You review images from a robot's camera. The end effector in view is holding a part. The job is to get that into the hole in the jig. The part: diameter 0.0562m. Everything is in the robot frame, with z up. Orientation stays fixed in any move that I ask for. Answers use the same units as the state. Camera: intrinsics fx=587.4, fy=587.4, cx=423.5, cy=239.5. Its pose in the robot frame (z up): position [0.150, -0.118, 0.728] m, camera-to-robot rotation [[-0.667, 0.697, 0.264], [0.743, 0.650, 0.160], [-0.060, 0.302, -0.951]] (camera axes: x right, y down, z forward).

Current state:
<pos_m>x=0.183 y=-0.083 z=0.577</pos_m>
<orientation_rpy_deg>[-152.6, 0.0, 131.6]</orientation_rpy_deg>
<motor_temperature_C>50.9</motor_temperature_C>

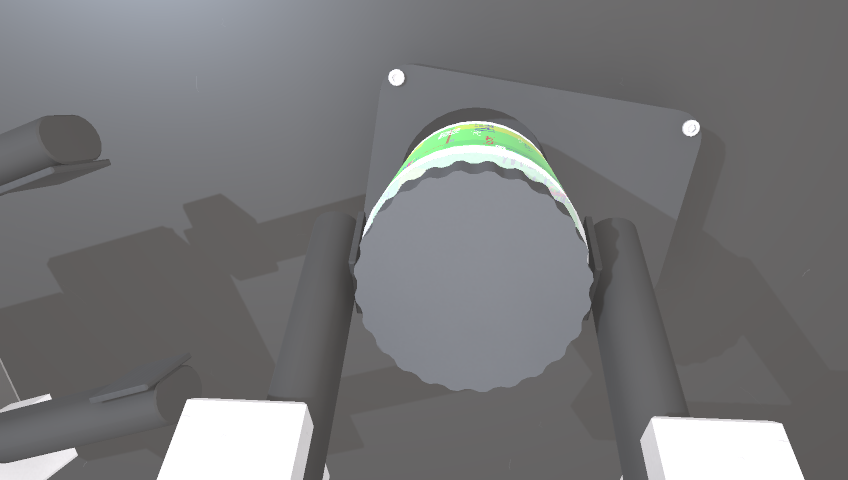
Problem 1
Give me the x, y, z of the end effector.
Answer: x=0.183 y=-0.083 z=0.577
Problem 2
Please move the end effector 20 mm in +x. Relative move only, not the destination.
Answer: x=0.020 y=0.000 z=0.000
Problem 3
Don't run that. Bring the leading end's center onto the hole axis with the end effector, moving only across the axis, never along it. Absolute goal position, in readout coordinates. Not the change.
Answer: x=0.182 y=-0.084 z=0.577
